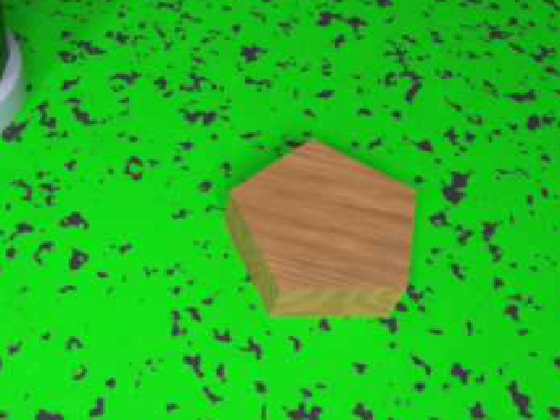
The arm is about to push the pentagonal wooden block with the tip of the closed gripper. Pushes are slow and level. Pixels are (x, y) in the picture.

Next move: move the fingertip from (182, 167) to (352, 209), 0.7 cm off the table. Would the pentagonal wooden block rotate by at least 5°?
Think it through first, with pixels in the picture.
In the picture, it goes mostly right.
The center of mass is at (321, 232). Projected to the push's height, it's at (318, 238).
The push's line passes above the center of mass.
Pushing right, above the center of mass, turns it clockwise.
Answer: Yes.
